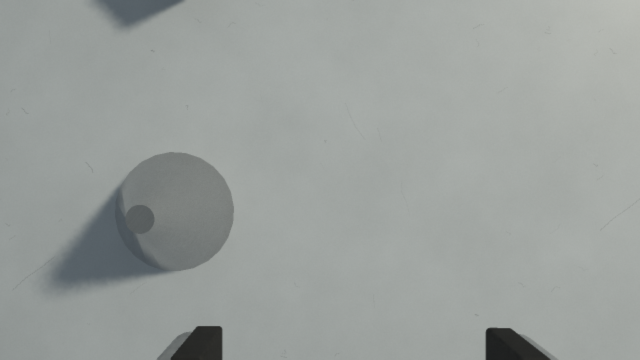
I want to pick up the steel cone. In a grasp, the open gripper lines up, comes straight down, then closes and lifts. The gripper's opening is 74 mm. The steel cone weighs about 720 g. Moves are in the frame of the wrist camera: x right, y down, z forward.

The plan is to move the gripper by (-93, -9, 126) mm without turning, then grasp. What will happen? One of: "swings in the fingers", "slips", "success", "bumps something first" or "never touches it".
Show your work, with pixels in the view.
Open fingertips: (83, 260) and (228, 261)
Their height above the table: 36 mm
Way in: clear.
The fingers overlap it by 4 mm from their tips.
They meet a corner or a slope.
That's too steep for friction to hold.
Answer: slips

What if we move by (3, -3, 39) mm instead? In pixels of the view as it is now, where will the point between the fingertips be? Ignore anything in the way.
(354, 314)

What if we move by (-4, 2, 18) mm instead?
(336, 345)

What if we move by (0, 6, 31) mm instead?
(348, 345)

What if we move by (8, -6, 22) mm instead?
(373, 315)
